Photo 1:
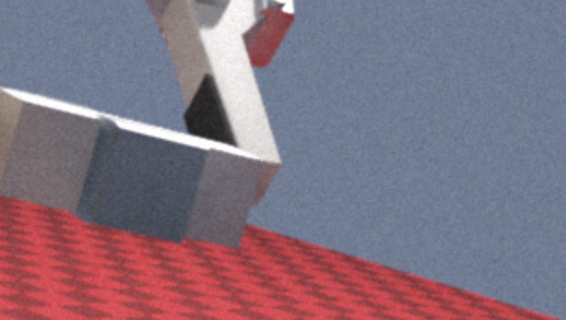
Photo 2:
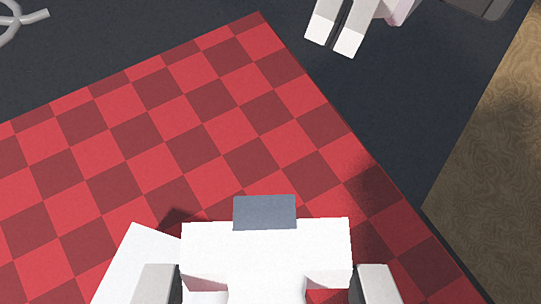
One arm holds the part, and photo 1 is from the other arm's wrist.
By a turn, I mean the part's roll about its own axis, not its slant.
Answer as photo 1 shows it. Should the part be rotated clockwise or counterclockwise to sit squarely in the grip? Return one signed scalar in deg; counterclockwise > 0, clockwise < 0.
5

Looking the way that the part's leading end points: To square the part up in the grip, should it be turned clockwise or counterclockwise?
Clockwise

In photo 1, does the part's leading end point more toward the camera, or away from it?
Toward

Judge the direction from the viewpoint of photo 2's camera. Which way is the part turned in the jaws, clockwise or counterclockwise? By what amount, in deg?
Counterclockwise, 5°
